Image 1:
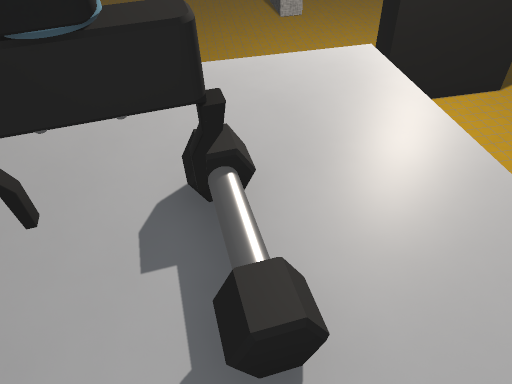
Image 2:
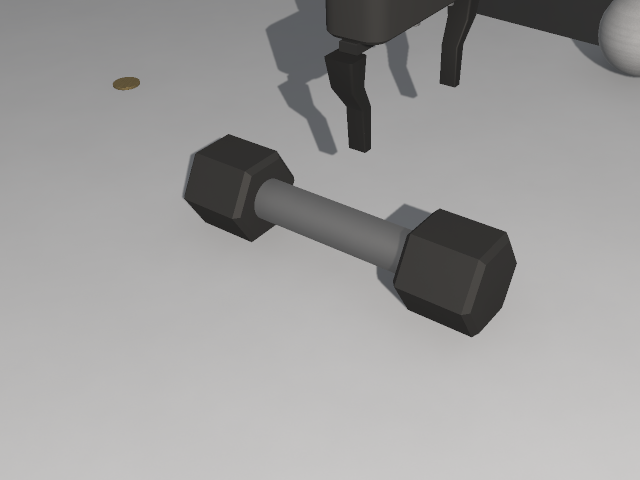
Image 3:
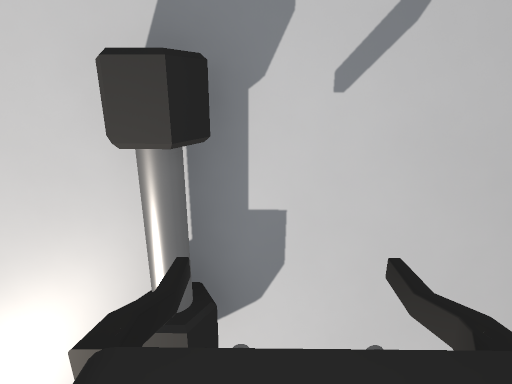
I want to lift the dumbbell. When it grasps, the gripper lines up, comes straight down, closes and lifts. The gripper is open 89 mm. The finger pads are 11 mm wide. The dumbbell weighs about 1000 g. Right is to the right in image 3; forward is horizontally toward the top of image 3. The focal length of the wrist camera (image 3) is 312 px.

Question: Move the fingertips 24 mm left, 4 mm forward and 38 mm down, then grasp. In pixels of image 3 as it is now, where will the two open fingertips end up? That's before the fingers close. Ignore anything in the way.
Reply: (162, 224) and (319, 225)

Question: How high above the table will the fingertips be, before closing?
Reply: 25 mm

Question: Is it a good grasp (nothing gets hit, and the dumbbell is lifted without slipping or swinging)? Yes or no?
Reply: No

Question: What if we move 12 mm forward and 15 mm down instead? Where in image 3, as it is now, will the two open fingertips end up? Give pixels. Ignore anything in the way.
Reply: (195, 228) and (377, 229)

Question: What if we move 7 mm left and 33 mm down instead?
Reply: (189, 235) and (351, 235)

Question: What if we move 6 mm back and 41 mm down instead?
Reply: (205, 237) and (358, 238)

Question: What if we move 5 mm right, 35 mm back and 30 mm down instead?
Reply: (214, 291) and (368, 292)
